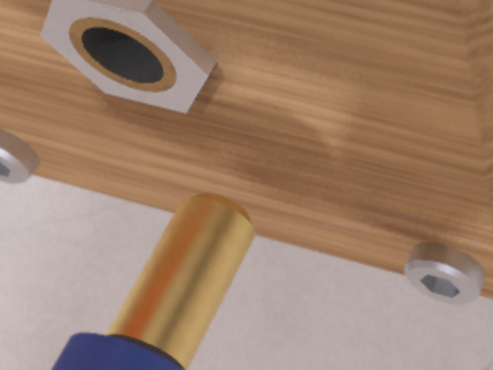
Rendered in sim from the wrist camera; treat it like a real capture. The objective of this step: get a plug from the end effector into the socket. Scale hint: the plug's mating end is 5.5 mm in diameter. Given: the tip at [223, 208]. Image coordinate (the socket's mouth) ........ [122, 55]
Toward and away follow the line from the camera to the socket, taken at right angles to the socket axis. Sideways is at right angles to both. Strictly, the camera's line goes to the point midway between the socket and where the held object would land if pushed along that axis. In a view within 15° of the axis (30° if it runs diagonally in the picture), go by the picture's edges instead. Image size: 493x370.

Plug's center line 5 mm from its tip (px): [186, 277]
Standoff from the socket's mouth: 6.1 mm
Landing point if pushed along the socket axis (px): [265, 132]
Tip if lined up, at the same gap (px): [72, 129]
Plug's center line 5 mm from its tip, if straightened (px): [186, 277]
